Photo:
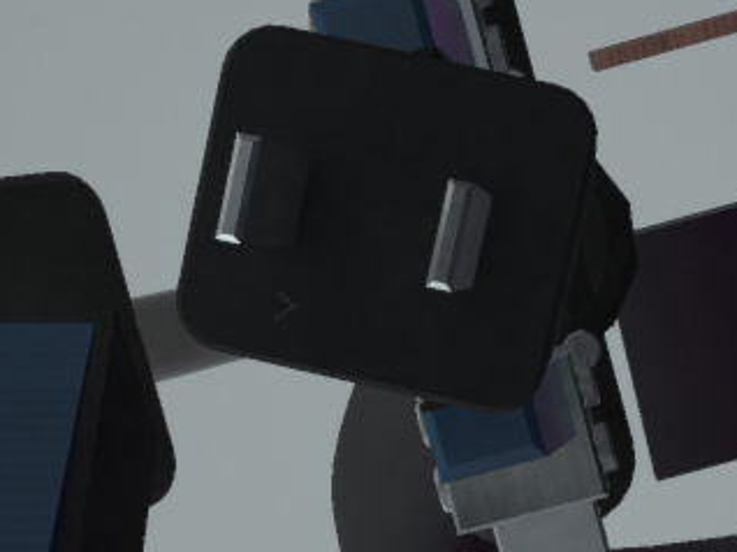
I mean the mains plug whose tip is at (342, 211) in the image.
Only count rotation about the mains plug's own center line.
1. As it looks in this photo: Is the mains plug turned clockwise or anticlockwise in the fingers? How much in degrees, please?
28° clockwise

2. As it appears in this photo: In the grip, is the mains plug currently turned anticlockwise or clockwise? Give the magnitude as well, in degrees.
28° clockwise

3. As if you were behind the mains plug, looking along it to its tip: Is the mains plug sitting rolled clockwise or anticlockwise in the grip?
Anticlockwise
